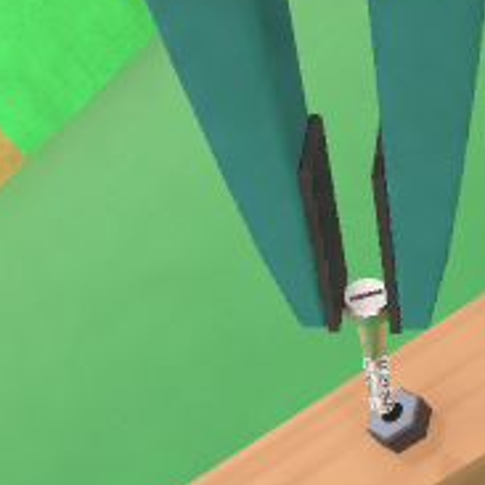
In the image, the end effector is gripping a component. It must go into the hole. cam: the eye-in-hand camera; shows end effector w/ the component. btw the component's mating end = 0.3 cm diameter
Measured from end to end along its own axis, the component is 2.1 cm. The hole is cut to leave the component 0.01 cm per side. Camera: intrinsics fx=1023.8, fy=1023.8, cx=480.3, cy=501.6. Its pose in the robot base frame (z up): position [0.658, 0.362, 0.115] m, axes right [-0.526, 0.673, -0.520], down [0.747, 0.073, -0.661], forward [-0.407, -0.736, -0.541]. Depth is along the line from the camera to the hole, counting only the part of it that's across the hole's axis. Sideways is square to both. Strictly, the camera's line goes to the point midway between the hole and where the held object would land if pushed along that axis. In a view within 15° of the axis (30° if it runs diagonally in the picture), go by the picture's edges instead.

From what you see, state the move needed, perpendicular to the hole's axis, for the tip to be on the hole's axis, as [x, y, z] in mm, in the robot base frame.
[-0.8, -1.2, 0.4]
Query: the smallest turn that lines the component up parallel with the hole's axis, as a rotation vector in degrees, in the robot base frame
[23, 12, -7]
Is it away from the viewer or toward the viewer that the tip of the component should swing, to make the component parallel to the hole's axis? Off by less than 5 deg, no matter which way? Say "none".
toward
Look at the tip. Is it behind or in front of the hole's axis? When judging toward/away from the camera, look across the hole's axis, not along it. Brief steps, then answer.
Tip at (382, 405), hole at (392, 412)
Gap along the axis ≈ 3.5 mm
Pushed straight in, it lands at (396, 419)
Its miss has a component of 7.5 px toward the viewer
Scale that way ≈ 5.1 px/mm
Offset = 7.5 / 5.1 = 1.5 mm
=> in front
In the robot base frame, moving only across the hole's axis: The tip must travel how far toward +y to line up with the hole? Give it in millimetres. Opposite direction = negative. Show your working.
Move to the right ≈ 0.2 mm, along [-0.90, 0.43, 0.09]
Move away from the viewer ≈ 1.5 mm, along [-0.39, -0.88, 0.28]
y: 0.2 × 0.43 + 1.5 × -0.88 = -1.2 mm
=> -1.2
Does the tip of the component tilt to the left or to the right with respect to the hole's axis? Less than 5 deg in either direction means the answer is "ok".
left
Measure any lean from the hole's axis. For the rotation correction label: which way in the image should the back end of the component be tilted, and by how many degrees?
Left, 21°
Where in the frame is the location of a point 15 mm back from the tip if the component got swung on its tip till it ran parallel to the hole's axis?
(315, 337)
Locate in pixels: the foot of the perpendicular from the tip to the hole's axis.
(378, 398)
